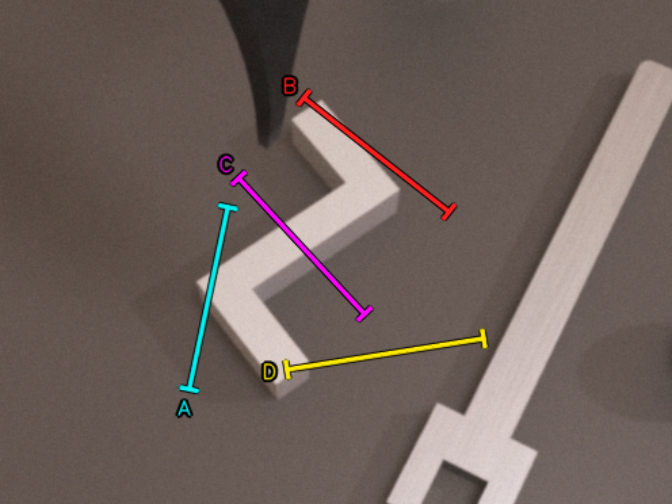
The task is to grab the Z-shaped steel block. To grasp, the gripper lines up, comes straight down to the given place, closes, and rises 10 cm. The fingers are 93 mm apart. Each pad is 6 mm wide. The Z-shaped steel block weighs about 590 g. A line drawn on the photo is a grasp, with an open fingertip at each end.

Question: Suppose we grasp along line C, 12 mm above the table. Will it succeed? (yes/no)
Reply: yes
